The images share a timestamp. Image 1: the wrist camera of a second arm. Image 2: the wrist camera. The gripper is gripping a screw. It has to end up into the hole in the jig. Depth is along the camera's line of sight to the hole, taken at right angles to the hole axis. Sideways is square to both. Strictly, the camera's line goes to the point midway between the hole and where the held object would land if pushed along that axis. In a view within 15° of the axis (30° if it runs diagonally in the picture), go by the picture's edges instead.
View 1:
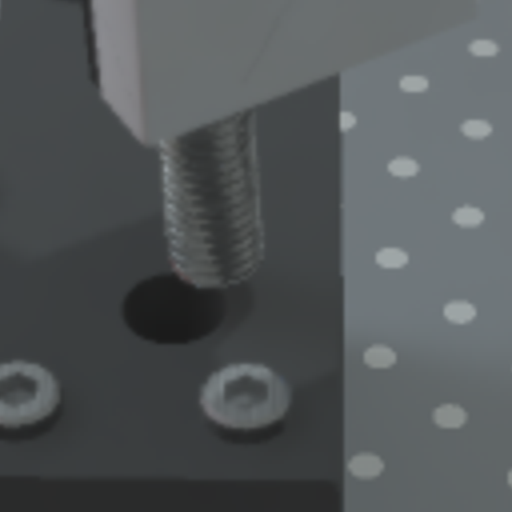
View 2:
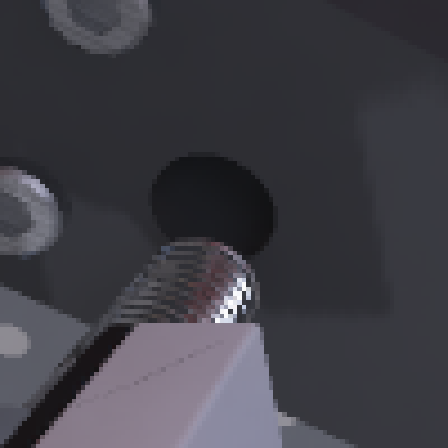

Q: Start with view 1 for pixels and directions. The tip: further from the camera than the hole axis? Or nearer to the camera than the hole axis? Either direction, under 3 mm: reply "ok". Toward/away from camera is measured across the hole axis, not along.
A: ok
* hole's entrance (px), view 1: (173, 308)
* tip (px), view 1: (216, 258)
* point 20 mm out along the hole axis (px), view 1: (158, 52)
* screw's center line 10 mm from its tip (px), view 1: (206, 135)
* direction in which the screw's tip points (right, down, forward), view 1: [0.09, 0.83, 0.55]
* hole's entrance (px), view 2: (213, 209)
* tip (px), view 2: (206, 284)
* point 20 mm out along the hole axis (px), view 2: (60, 404)
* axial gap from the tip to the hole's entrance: 2.7 mm
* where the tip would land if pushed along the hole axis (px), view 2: (224, 260)
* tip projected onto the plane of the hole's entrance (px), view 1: (217, 290)
